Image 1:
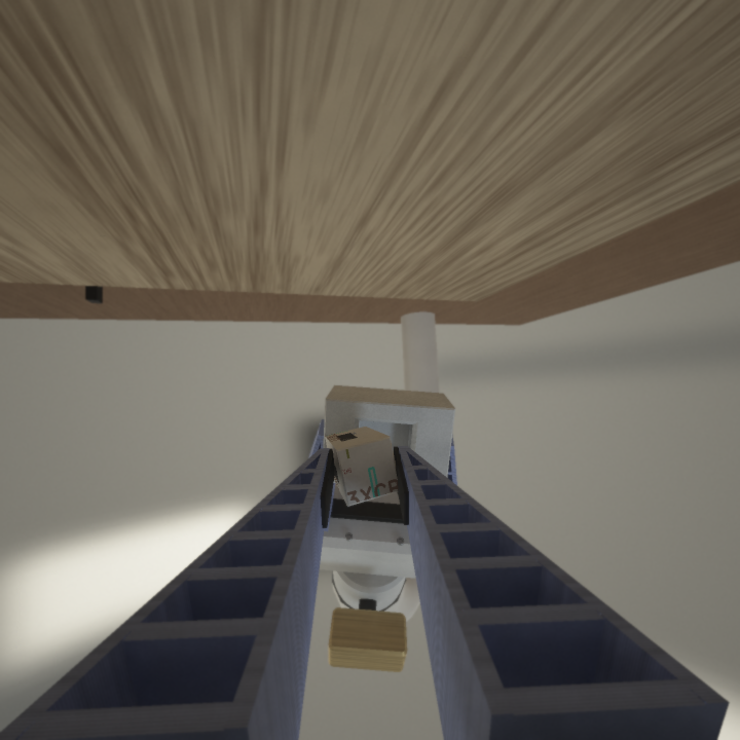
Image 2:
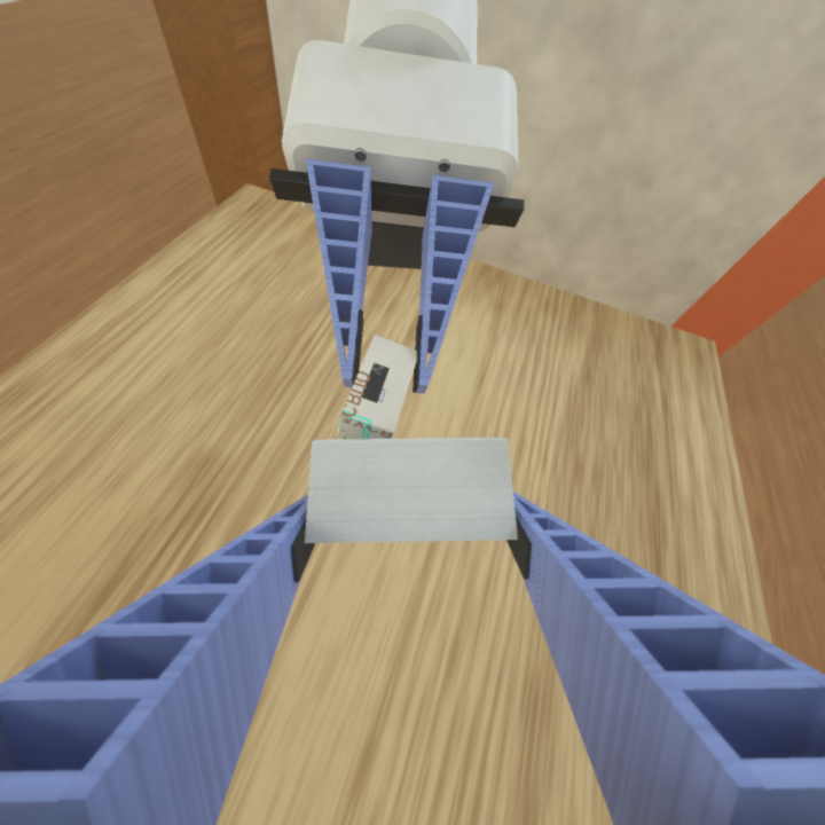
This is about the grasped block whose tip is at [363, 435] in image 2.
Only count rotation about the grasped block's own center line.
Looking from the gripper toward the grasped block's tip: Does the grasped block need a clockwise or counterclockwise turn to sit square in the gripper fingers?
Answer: clockwise

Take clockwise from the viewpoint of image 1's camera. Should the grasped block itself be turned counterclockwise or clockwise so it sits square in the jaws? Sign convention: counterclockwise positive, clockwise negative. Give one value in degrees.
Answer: -10

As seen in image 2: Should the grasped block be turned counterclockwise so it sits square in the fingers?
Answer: yes
